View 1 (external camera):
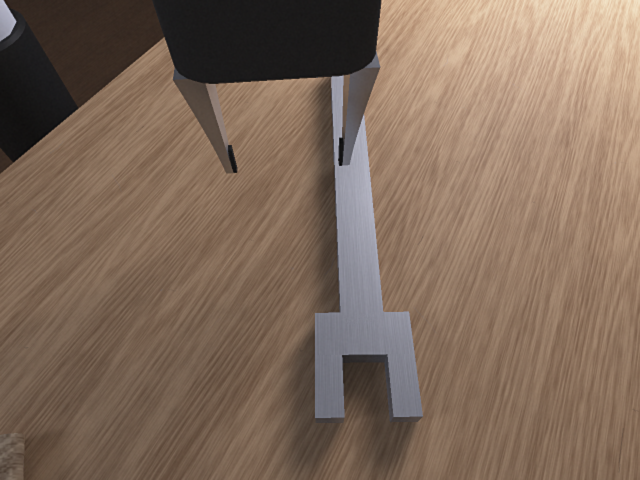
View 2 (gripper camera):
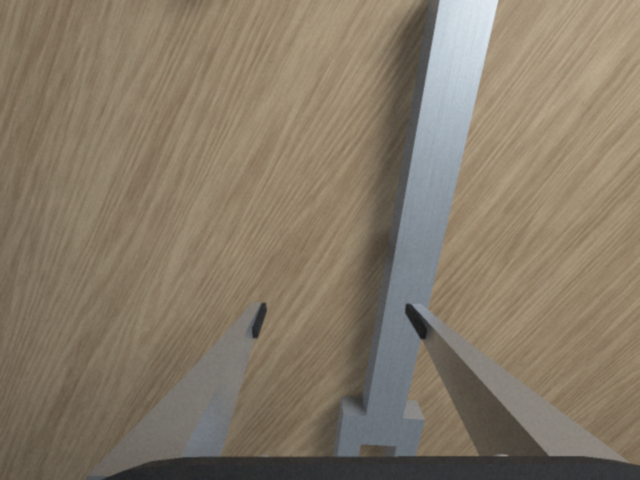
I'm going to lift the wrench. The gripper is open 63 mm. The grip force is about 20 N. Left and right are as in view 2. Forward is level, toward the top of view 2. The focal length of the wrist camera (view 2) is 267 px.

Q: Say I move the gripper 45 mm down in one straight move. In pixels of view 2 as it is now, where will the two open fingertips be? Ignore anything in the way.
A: (279, 268) and (381, 269)

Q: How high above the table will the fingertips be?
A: -9 mm

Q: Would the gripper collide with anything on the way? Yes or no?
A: Yes

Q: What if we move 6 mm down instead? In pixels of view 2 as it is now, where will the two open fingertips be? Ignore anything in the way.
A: (269, 300) and (400, 301)
